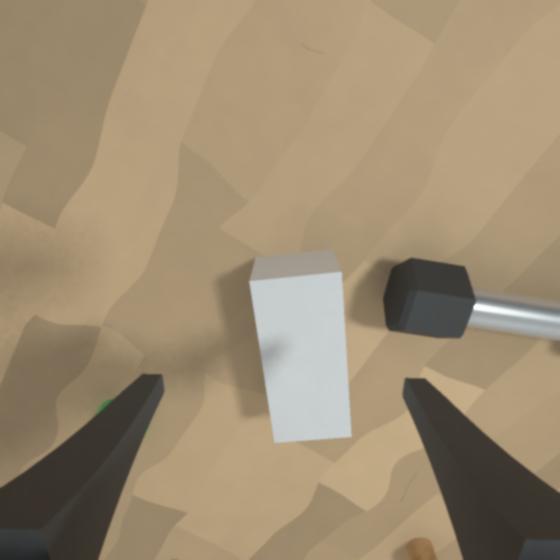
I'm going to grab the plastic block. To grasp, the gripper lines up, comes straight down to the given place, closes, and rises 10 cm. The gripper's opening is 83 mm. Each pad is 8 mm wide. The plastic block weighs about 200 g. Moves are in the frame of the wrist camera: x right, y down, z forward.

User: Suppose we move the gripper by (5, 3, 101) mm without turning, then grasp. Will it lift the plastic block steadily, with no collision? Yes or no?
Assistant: Yes

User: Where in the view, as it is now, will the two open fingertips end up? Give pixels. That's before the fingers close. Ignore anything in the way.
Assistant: (222, 341) and (355, 343)

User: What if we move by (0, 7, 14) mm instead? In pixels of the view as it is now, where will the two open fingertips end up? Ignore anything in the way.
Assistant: (174, 391) and (391, 394)

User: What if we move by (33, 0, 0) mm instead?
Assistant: (258, 382) and (499, 386)

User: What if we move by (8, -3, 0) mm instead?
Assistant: (186, 375) and (426, 378)

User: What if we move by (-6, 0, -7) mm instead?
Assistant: (137, 388) and (391, 392)
